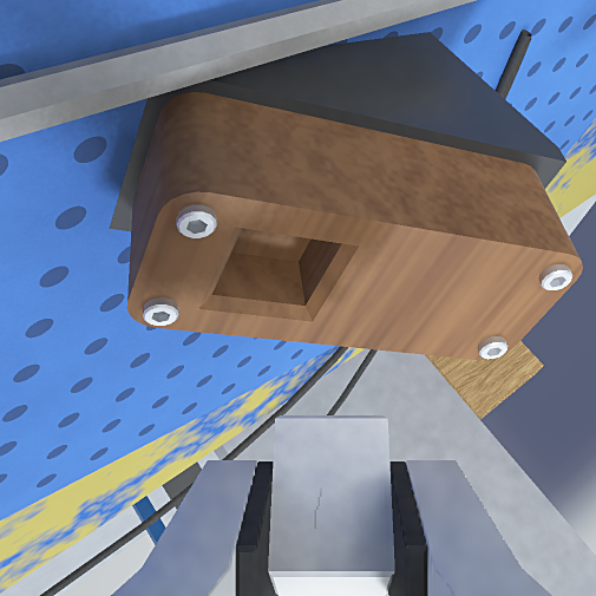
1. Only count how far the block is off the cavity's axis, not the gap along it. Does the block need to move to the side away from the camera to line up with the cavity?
No

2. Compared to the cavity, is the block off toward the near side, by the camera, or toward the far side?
Toward the far side, 11 mm.

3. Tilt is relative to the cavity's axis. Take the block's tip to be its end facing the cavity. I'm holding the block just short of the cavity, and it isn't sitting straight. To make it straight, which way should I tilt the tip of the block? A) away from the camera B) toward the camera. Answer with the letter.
A

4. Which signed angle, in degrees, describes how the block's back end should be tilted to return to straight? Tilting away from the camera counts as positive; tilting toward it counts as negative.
-8°

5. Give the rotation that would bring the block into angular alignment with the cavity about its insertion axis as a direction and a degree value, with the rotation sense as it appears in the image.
clockwise 23 deg

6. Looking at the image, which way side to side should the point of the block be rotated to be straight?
Left

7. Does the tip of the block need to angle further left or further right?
Further left

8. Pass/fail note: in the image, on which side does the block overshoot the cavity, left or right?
Right
